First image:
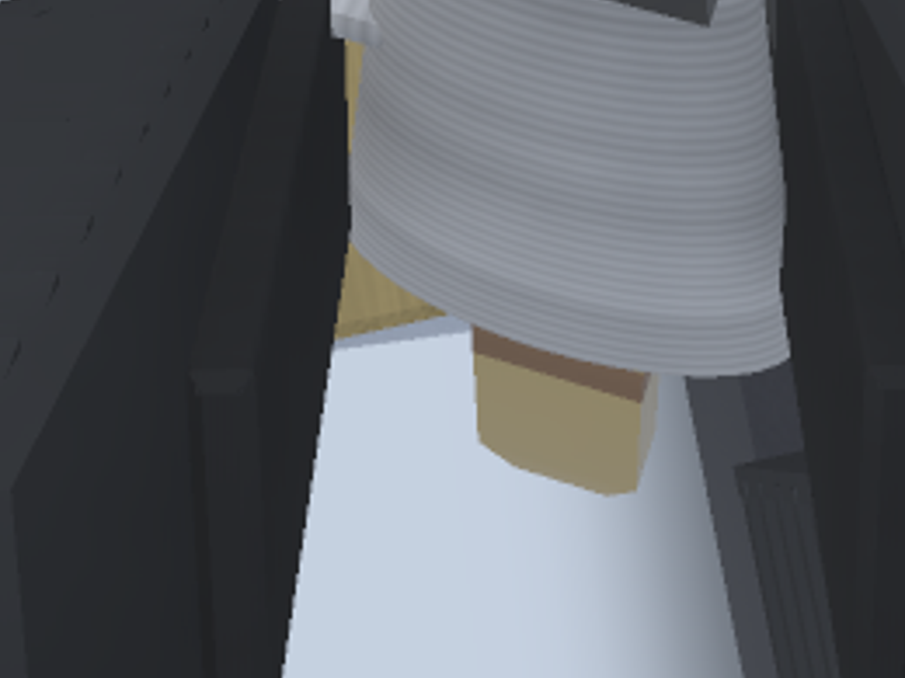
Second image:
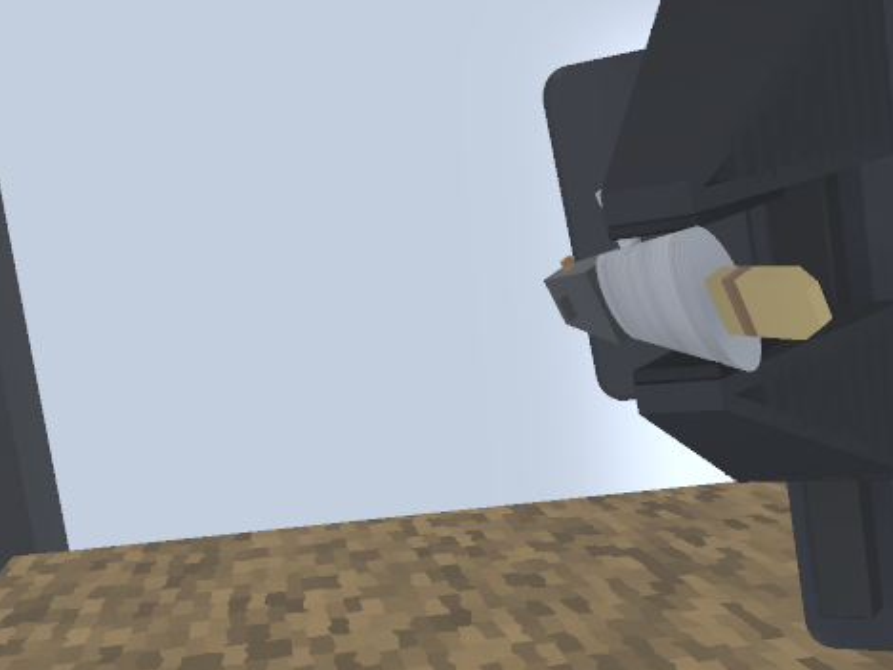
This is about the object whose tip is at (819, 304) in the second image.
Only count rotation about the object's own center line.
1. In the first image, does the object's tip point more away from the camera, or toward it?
away
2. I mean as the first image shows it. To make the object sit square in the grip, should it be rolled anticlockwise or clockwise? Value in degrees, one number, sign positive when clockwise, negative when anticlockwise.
-18
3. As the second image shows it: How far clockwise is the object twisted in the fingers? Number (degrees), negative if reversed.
-18
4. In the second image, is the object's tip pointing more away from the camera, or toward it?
toward
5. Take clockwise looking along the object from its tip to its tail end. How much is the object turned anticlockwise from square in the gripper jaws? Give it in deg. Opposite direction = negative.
18
